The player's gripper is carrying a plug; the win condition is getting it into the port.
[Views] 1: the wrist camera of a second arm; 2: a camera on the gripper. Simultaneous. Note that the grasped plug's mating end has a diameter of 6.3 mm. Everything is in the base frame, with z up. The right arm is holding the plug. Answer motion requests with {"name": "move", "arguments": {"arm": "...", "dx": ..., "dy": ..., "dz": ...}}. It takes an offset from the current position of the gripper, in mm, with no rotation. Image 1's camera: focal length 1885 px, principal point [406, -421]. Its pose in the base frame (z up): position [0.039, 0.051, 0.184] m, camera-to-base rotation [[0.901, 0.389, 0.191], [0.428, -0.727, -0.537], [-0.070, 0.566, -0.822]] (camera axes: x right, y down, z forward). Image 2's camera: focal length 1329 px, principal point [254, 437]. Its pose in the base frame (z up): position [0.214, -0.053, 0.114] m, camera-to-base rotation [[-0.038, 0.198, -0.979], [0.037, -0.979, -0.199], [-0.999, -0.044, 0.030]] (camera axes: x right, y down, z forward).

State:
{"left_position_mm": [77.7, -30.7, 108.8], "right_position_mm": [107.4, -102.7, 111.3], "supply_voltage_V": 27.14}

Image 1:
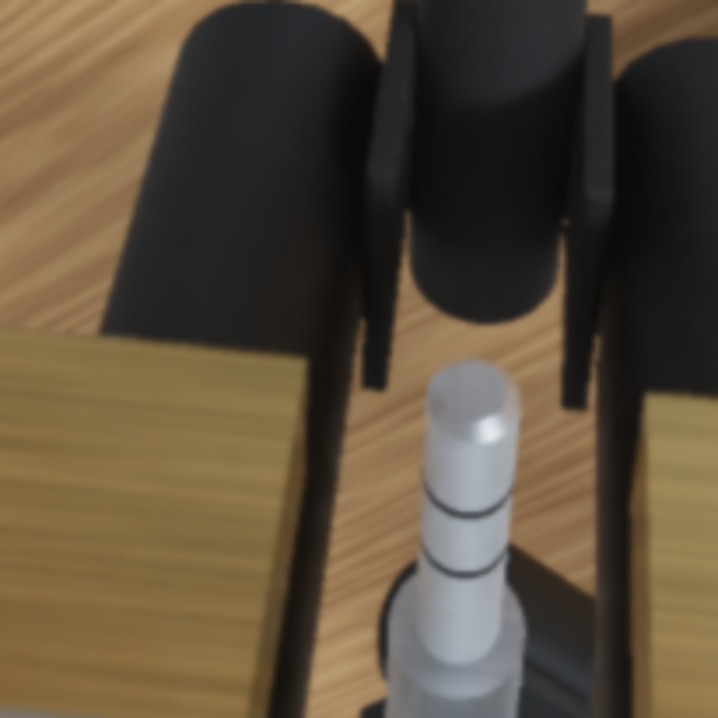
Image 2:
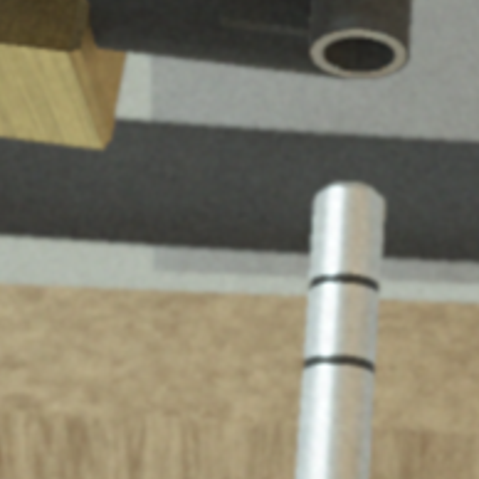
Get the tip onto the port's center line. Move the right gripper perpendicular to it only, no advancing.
{"name": "move", "arguments": {"arm": "right", "dx": 0.0, "dy": 0.0, "dz": 0.0}}

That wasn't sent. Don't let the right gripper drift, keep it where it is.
{"name": "move", "arguments": {"arm": "right", "dx": 0.0, "dy": 0.0, "dz": 0.0}}
